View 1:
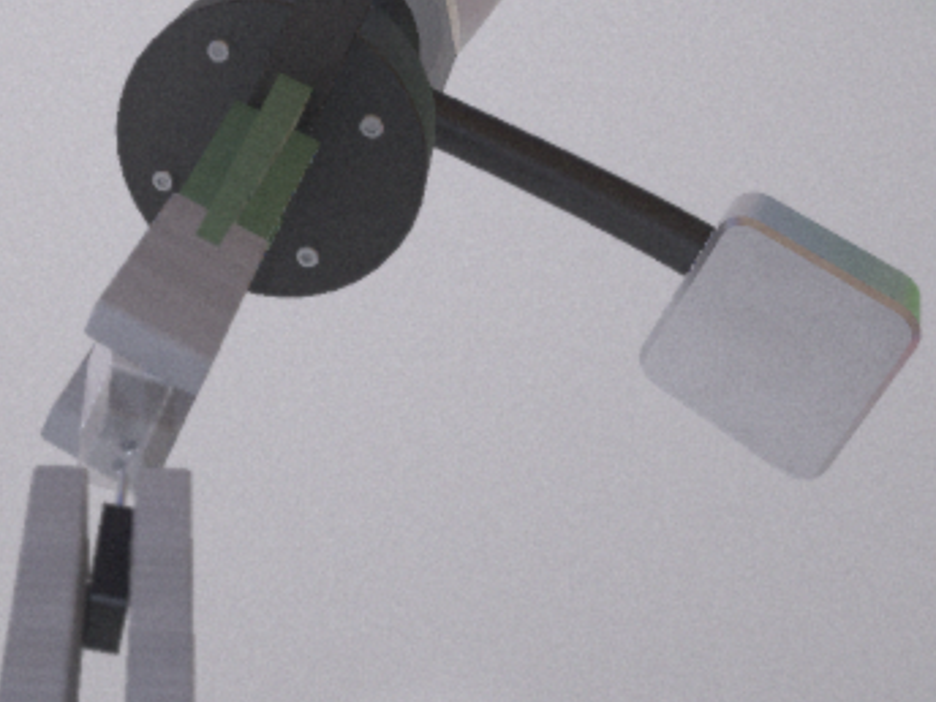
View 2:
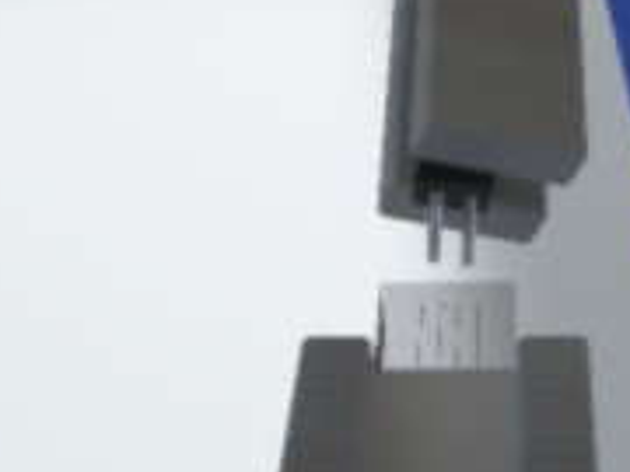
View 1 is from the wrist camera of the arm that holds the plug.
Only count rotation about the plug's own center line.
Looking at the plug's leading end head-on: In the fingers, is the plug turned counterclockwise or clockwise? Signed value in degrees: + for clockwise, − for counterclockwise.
-8.4
